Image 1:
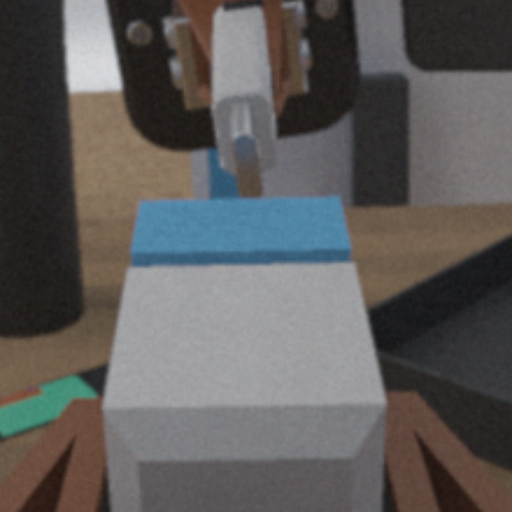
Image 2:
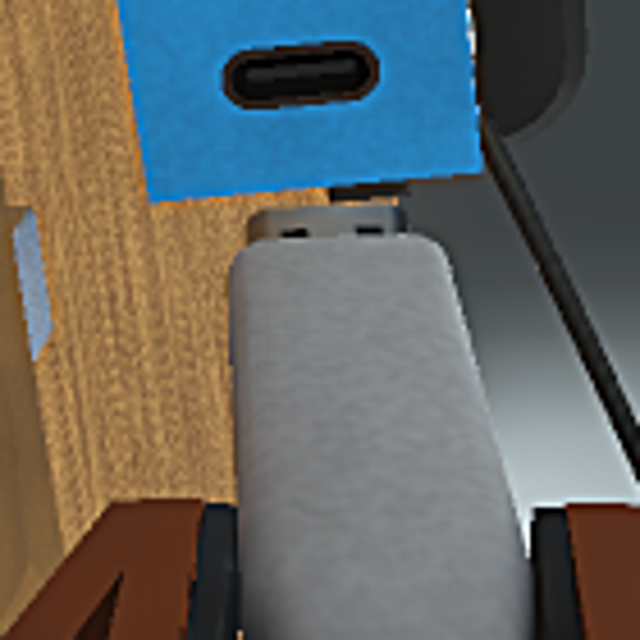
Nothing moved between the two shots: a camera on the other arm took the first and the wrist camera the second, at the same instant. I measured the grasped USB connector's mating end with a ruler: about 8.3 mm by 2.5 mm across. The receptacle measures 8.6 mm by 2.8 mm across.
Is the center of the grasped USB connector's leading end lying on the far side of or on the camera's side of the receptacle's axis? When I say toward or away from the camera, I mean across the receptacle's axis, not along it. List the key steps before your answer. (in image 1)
Image 1: tip at (247, 168), receptacle at (242, 315)
Image 2: tip at (327, 226), receptacle at (300, 75)
Let g be the gap along the axis, d the offset away from image 1's camera, and s the offset to the right in image 1
s ≈ 0.9 mm
In image 1 it looks 14.5 mm out along the axis: 0.55 g - 0.84 d + 0.01 s = 14.5
In image 2 it looks 2.3 mm across the axis (right is positive): -0.97 d - 0.23 s = 2.3
Solving: g = 22.4 mm, d = -2.6 mm
Answer: camera's side
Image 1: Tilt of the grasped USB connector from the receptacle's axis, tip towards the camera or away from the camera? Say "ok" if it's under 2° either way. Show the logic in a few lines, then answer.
Tip at (247, 168)
30 mm back along its center line: (241, 47)
If it were straight, that would be at (243, 70)
The difference has a component of 23.3 px towards the camera
At about 7.45 px/mm, that's 23.3 / 7.45 = 3.1 mm
Its rear end leans asin(3.1 / 30) = 6° that way, so its tip points away from the camera
Answer: away
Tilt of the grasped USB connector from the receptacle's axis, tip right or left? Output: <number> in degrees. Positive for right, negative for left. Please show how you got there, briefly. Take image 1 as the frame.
Tip at (247, 168)
30 mm back along its center line: (241, 47)
If it were straight, that would be at (243, 70)
The difference has a component of 0.9 px left
At about 7.84 px/mm, that's 0.9 / 7.84 = 0.1 mm
Its rear end leans asin(0.1 / 30) = 0° that way
Answer: 0
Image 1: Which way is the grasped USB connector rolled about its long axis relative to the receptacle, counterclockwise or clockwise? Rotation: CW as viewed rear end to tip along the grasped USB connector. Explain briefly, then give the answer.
Across its tip, its midline runs from (235, 170) to (259, 167)
Matched to the receptacle, that would run from (234, 168) to (259, 168)
So it's rolled about 6° clockwise
Answer: clockwise
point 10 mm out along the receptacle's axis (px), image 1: (240, 253)
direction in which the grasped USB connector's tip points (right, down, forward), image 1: [0.00, 0.48, -0.88]
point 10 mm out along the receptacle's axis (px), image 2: (291, 142)
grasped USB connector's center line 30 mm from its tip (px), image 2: (384, 601)
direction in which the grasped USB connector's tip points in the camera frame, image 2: [-0.08, -0.31, 0.95]
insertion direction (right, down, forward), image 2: [0.03, -0.31, 0.95]
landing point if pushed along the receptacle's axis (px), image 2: (340, 58)
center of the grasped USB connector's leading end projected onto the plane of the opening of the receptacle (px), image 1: (252, 288)
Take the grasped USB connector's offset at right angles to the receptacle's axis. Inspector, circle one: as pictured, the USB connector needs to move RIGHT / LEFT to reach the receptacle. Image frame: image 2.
Left
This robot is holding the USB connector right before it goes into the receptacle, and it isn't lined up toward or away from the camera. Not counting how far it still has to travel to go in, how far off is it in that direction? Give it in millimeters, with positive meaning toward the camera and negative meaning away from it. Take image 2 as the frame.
+1.4 mm
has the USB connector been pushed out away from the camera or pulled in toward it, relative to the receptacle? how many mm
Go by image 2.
pulled in toward the camera, 1.4 mm
